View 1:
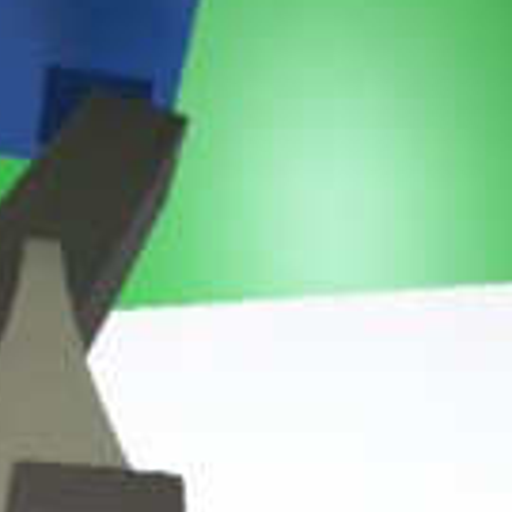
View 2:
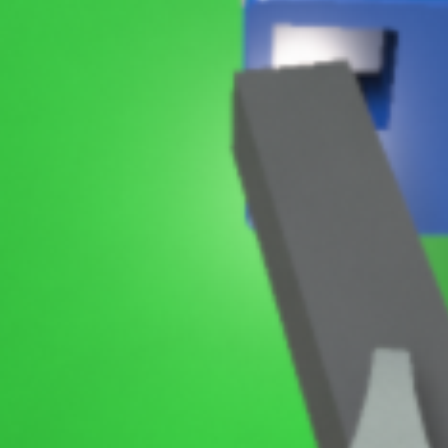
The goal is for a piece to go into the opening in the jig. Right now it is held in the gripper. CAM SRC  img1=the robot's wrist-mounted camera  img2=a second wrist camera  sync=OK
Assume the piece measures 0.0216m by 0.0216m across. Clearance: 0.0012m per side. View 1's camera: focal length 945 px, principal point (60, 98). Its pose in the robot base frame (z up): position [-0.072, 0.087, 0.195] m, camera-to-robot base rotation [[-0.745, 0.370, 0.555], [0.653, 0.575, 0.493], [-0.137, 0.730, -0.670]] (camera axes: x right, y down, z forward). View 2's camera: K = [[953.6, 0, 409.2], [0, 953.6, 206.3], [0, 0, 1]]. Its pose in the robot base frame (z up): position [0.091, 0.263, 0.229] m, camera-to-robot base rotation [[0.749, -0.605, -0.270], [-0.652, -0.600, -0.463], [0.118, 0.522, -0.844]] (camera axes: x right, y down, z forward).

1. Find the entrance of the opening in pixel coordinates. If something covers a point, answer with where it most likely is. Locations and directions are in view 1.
(93, 113)

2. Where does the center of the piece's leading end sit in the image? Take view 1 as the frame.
(132, 143)

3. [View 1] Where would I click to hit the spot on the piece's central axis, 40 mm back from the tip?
(73, 233)

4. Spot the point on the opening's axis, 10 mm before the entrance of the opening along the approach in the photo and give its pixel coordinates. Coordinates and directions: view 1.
(88, 142)

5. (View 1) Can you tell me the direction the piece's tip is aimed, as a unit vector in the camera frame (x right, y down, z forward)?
[0.33, -0.37, 0.87]

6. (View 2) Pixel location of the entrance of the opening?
(334, 80)

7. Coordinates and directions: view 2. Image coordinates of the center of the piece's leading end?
(286, 103)

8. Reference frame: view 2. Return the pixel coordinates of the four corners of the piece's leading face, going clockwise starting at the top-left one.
(235, 71), (343, 58), (332, 131), (232, 145)

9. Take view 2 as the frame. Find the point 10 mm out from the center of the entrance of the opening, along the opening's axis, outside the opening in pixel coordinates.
(336, 108)

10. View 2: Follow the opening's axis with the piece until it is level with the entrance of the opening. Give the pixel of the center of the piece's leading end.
(286, 79)

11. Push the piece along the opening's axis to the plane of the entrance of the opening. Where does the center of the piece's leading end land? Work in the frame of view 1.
(134, 119)

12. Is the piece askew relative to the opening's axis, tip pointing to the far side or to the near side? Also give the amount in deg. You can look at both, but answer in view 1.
far side, 14°

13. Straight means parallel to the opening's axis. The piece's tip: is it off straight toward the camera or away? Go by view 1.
Away, by 14°.

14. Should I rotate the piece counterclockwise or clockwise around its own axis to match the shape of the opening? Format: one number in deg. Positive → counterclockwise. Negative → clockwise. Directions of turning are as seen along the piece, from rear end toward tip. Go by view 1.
1

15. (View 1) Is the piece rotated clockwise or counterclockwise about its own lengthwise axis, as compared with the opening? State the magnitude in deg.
clockwise, 1°

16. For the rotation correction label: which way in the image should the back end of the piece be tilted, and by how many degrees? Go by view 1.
Right, 14°
